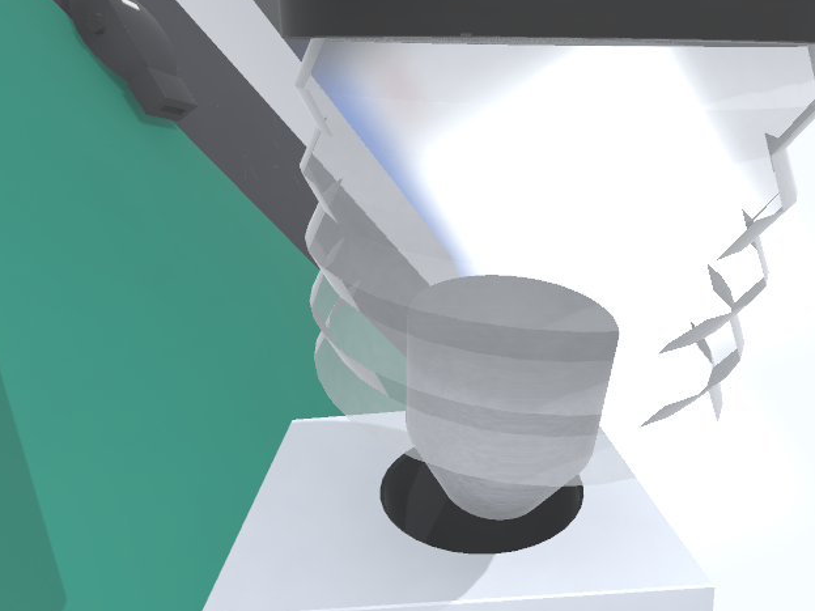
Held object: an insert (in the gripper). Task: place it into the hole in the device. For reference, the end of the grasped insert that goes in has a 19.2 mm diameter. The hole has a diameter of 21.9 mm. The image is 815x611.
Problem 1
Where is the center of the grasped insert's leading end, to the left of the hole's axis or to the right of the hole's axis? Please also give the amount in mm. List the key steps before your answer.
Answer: Leading end at (491, 478), hole at (478, 481)
Gap along the axis ≈ 1.4 mm
Pushed straight in, it lands at (491, 489)
Its miss has a component of 12.7 px to the right
Scale that way ≈ 8.93 px/mm
Offset = 12.7 / 8.93 = 1.4 mm
So: right, 1.4 mm
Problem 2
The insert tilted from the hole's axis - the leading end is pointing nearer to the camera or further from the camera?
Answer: further
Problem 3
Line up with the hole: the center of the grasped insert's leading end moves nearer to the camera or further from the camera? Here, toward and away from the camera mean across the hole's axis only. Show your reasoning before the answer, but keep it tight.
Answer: Leading end at (491, 478), hole at (478, 481)
Gap along the axis ≈ 1.4 mm
Pushed straight in, it lands at (491, 489)
Its miss has a component of 7.9 px nearer to the camera
Scale that way ≈ 5.34 px/mm
Offset = 7.9 / 5.34 = 1.5 mm
So: further
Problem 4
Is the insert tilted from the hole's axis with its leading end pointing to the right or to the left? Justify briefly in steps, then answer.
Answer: Leading end at (491, 478)
30 mm back along its center line: (521, 215)
If it were straight, that would be at (475, 204)
The difference has a component of 42.0 px to the right
At about 11.24 px/mm, that's 42.0 / 11.24 = 3.7 mm
Its rear end leans asin(3.7 / 30) = 7° that way, so its leading end points to the left
So: left
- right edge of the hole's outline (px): (577, 480)
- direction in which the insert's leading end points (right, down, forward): [-0.01, 0.90, 0.44]
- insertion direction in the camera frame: [0.09, 0.96, 0.26]
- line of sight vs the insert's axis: 46°
